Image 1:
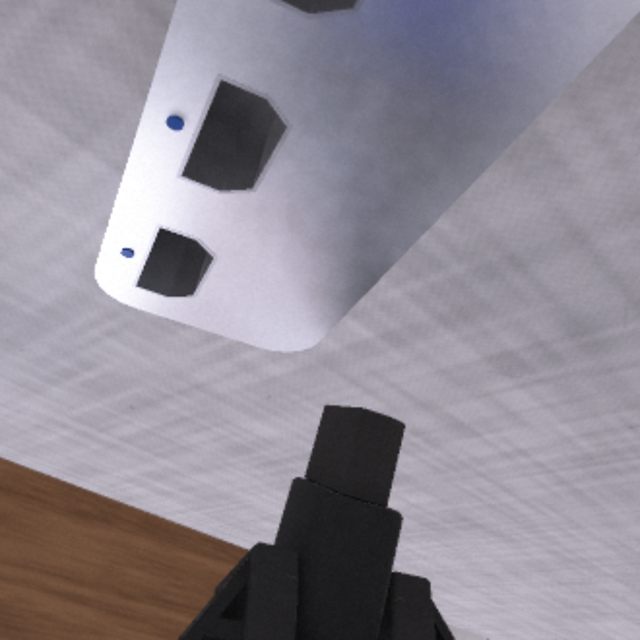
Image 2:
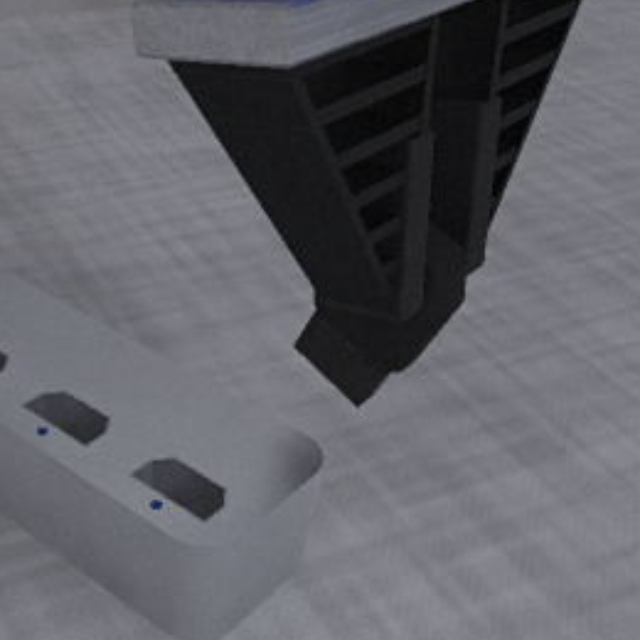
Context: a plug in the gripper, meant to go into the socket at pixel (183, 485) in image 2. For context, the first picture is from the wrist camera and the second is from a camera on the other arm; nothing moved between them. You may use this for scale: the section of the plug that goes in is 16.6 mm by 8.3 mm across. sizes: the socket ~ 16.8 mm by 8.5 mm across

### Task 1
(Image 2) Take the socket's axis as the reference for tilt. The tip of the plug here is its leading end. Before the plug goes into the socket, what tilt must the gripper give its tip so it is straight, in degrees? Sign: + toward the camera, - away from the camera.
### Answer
+13.3°

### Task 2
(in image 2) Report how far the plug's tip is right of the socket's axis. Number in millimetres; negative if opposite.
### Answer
25

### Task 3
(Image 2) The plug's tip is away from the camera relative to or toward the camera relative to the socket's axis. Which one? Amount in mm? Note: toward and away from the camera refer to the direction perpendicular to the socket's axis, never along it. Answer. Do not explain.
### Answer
27 mm away

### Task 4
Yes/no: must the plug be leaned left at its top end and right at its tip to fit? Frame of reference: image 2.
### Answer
yes

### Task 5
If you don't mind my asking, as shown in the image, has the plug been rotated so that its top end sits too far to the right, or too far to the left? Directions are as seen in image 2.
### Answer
Its top end sits 16.6° too far to the right.
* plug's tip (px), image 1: [366, 413]
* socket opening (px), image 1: [175, 268]
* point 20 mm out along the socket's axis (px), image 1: [127, 399]
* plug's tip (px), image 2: [337, 367]
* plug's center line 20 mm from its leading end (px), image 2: [388, 295]
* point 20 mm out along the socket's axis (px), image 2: [189, 393]
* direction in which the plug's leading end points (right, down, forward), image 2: [-0.28, 0.47, 0.83]
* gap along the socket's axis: 10 mm
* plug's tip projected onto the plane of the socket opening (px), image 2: [329, 410]
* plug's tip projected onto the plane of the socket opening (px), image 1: [370, 356]

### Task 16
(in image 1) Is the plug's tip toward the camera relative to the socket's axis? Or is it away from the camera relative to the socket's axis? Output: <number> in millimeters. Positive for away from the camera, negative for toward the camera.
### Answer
15

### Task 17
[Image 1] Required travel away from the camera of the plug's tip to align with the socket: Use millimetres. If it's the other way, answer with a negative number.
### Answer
-15
